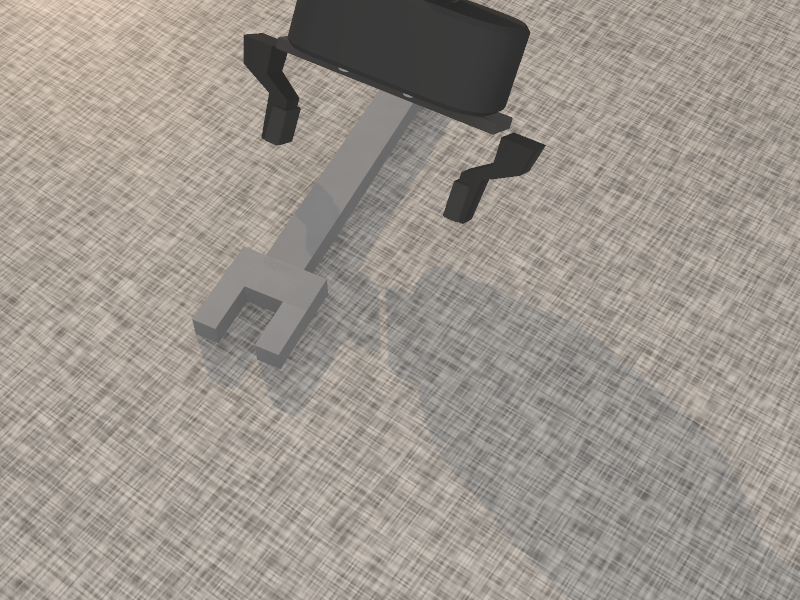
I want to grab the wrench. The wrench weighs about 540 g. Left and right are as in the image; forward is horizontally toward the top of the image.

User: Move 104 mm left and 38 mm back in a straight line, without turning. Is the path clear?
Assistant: Yes.
